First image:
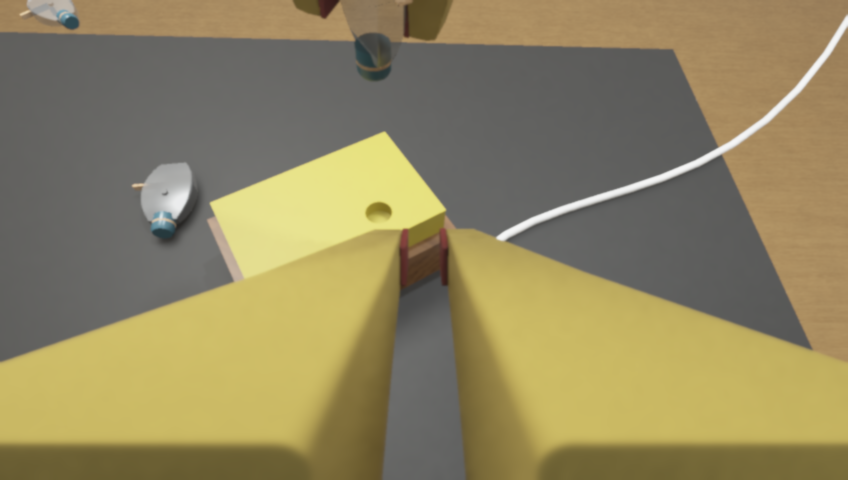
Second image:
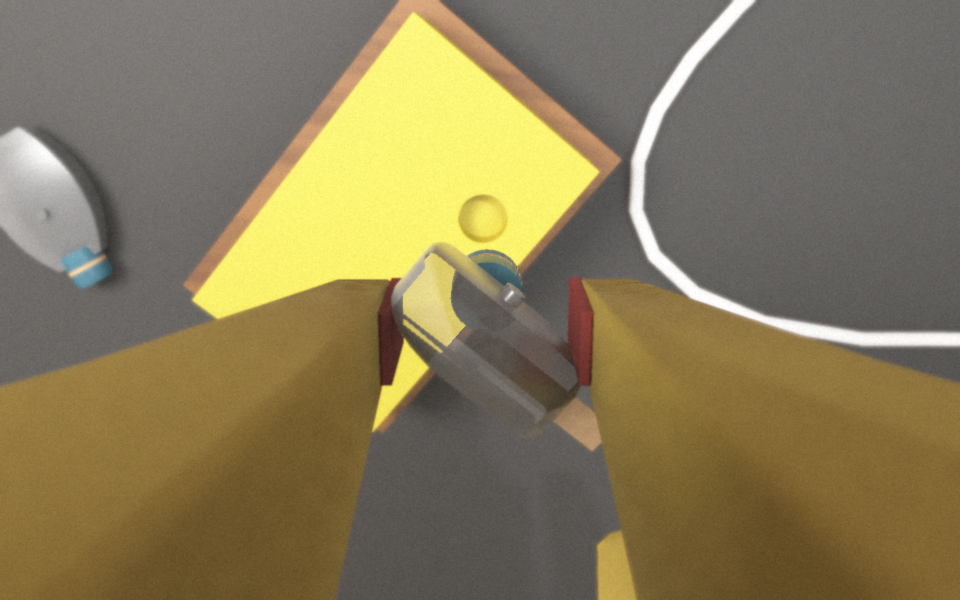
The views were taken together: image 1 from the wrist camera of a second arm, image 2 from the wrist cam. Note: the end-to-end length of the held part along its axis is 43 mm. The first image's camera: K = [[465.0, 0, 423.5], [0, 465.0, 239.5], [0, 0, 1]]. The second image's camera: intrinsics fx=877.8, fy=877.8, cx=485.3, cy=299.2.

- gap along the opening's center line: 66 mm
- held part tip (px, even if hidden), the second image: [487, 280]
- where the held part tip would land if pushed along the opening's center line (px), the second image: [487, 200]
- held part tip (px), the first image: [374, 72]
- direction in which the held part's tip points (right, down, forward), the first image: [-0.03, 0.55, 0.84]
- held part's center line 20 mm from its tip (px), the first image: [370, 7]
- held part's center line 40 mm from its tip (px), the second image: [487, 376]
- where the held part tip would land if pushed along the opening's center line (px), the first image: [384, 205]
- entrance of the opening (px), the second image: [483, 218]
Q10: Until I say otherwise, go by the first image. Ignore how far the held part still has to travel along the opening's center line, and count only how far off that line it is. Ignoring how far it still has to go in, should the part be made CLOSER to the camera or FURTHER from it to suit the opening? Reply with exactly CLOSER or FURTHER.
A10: CLOSER
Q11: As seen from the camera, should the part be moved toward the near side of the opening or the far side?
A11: near
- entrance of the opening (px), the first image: [378, 212]
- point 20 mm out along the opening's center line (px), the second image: [482, 238]
